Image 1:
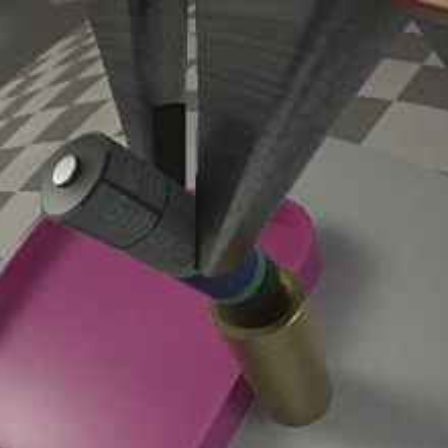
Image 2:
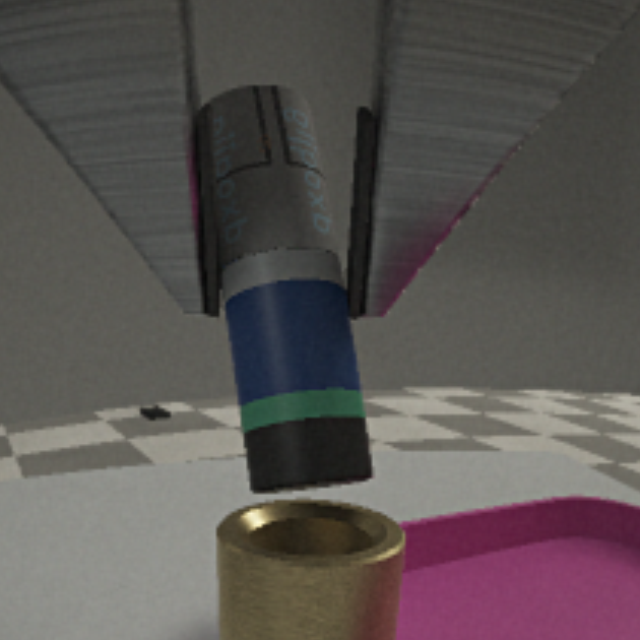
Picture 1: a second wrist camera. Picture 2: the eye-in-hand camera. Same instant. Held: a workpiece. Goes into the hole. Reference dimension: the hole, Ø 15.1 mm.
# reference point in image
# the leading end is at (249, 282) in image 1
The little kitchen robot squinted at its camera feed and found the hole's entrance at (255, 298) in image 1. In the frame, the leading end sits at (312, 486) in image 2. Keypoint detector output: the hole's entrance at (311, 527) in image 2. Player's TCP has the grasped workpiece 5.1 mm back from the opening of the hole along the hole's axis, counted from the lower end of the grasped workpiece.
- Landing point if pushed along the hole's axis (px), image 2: (311, 528)
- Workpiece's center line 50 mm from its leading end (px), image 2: (252, 113)
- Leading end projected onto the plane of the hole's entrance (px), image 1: (256, 297)

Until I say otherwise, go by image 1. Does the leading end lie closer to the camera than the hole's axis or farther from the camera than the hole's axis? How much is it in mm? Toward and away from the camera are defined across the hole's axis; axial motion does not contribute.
Farther, 0.1 mm

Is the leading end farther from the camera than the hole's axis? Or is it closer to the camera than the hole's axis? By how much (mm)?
Farther, 0.1 mm
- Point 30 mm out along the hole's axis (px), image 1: (205, 197)
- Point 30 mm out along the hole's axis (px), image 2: (316, 268)
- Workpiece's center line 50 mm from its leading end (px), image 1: (71, 173)

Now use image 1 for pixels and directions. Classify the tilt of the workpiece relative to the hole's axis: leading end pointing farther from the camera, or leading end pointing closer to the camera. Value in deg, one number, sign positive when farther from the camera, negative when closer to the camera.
+13

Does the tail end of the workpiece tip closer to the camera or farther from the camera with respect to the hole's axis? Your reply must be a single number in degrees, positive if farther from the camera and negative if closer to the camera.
-13

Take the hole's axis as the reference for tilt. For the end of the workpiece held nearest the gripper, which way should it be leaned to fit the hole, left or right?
right

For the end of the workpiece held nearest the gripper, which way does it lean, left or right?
left
